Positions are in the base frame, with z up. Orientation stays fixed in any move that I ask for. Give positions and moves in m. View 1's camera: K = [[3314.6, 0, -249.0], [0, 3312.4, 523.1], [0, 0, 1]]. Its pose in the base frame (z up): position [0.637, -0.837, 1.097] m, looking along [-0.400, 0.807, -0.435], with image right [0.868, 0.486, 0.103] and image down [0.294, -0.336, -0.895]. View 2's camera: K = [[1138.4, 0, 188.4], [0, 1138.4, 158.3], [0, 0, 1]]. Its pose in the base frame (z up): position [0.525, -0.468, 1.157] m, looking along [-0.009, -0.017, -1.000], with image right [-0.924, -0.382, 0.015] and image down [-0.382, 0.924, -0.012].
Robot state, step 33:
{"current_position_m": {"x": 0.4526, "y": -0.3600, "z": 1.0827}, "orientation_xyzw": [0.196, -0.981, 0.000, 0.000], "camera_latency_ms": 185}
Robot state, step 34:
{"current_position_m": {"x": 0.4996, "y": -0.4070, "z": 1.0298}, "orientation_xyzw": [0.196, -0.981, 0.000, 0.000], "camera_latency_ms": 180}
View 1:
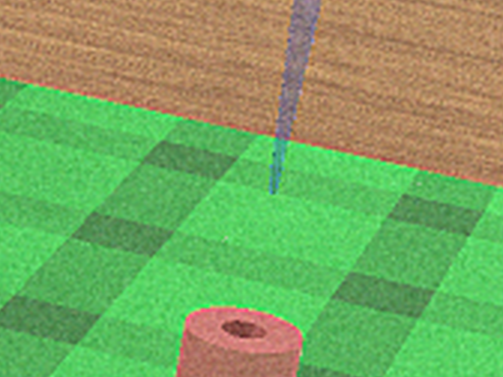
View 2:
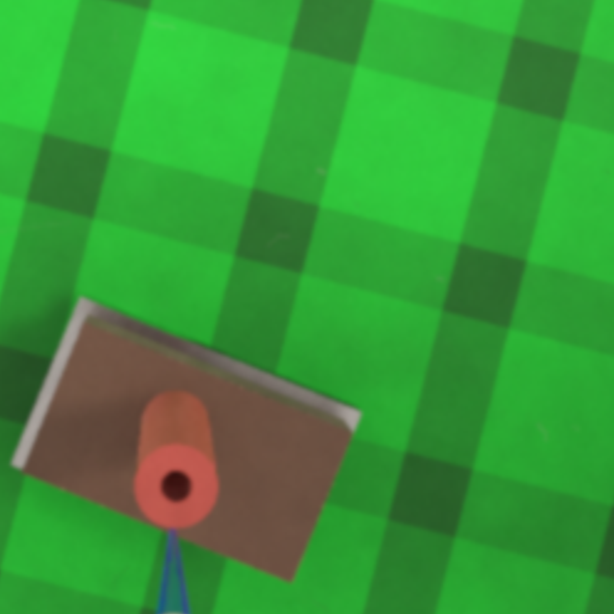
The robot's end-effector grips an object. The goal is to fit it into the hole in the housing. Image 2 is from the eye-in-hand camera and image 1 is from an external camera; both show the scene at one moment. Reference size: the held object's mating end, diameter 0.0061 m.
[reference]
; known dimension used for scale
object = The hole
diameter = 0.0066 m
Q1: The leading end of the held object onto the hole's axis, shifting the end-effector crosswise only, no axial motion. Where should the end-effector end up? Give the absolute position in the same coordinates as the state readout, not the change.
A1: {"x": 0.5001, "y": -0.4099, "z": 1.0298}
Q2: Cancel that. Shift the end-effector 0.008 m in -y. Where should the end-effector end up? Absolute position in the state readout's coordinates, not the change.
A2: {"x": 0.4996, "y": -0.4150, "z": 1.0298}
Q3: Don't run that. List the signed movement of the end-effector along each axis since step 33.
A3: {"x": 0.0470, "y": -0.0470, "z": -0.0529}
